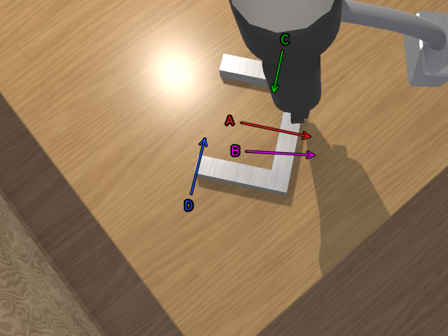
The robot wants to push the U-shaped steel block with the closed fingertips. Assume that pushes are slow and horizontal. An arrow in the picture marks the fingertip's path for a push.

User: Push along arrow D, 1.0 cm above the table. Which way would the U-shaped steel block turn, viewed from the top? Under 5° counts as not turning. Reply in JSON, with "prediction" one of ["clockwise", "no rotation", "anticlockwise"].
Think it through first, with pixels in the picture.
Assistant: The push goes from [191, 194] to [204, 138].
In the picture, it goes mostly up.
The center of mass is at [265, 125].
The push's line passes left of the center of mass.
Pushing up, left of the center of mass, turns it clockwise.
Answer: {"prediction": "clockwise"}
